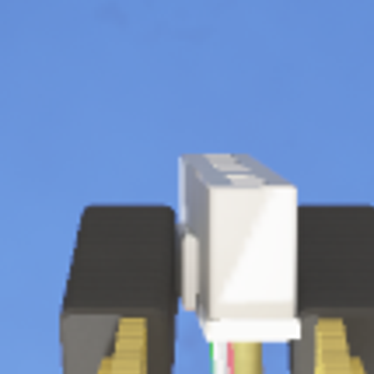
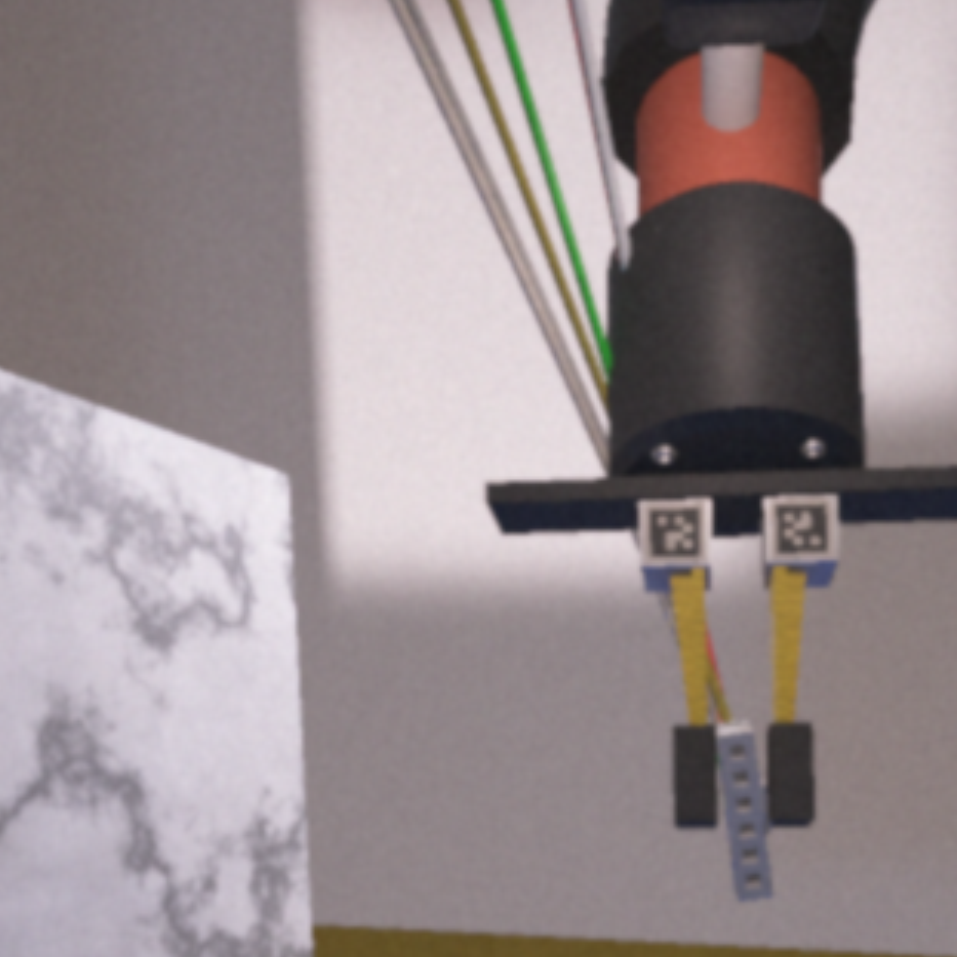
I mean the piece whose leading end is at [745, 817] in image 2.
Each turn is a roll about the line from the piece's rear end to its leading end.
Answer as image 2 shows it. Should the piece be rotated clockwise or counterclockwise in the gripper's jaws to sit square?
Clockwise
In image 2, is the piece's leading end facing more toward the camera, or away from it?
Toward
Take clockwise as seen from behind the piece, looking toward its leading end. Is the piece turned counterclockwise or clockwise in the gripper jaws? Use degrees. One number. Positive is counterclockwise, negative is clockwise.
-6
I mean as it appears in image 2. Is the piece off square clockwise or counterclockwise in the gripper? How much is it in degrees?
Counterclockwise, 6 degrees
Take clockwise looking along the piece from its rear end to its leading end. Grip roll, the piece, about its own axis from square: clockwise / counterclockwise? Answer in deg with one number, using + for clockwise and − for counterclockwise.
+6
